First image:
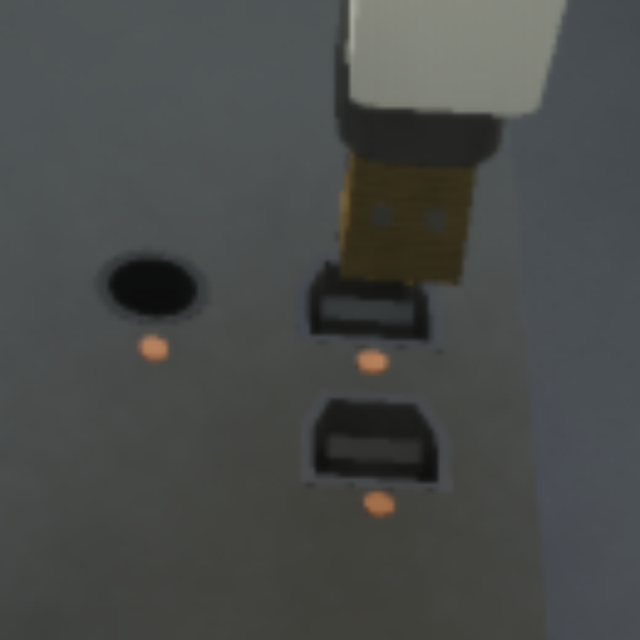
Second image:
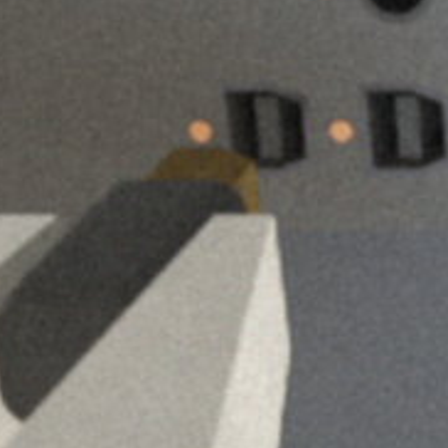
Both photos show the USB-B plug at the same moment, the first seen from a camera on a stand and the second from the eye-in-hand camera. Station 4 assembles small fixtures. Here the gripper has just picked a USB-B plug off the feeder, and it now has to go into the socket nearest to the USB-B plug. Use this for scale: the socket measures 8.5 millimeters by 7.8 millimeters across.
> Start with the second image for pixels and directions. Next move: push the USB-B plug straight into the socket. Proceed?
Yes. It's lined up and straight, so slide it straight in.
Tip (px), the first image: (397, 247)
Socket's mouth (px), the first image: (374, 440)
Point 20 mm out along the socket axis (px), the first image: (404, 214)
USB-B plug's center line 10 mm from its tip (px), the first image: (413, 131)
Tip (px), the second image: (219, 187)
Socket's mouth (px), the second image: (266, 130)
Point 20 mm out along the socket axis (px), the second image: (210, 200)
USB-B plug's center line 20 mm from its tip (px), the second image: (151, 272)
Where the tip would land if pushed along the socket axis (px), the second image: (266, 128)
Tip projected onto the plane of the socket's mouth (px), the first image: (372, 440)
